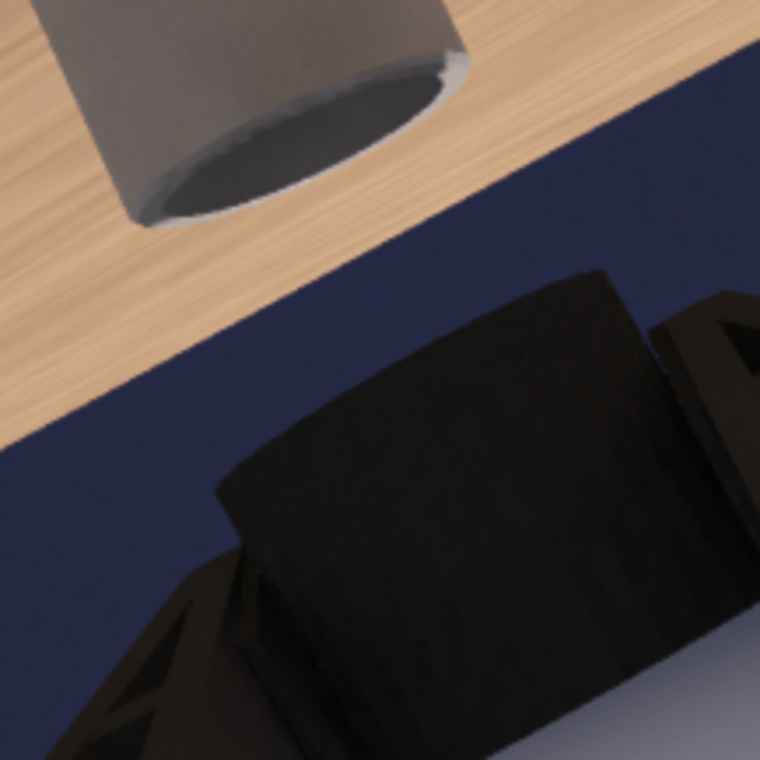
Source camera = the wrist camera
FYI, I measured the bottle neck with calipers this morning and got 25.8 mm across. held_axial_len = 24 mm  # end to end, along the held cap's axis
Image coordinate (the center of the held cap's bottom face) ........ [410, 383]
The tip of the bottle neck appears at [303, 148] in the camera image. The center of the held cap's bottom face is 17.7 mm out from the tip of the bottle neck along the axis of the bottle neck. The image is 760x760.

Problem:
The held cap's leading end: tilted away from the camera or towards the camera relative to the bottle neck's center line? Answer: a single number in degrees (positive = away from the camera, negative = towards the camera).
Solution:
0

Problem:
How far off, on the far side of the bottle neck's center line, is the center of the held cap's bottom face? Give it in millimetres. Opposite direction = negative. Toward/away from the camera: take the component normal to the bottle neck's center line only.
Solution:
0.9

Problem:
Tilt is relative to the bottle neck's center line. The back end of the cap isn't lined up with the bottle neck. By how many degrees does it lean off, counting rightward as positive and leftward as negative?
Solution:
+5°

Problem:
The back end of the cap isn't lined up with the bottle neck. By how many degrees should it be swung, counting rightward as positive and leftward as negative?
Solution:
-5°
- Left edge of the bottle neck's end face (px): [141, 224]
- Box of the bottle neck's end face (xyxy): [139, 62, 467, 229]
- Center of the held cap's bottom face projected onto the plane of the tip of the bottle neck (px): [302, 151]
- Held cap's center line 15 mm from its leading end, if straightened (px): [503, 584]
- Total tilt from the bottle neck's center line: 5 degrees
